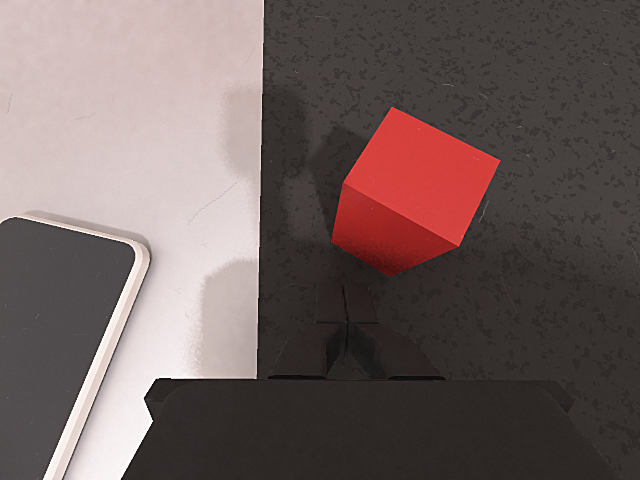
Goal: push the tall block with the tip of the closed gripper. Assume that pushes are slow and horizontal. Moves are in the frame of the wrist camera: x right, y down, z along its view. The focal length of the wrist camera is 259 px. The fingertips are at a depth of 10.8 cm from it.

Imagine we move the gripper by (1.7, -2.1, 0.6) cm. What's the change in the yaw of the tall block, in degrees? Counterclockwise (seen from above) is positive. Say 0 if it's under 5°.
31

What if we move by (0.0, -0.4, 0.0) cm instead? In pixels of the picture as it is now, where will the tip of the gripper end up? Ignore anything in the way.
(341, 289)
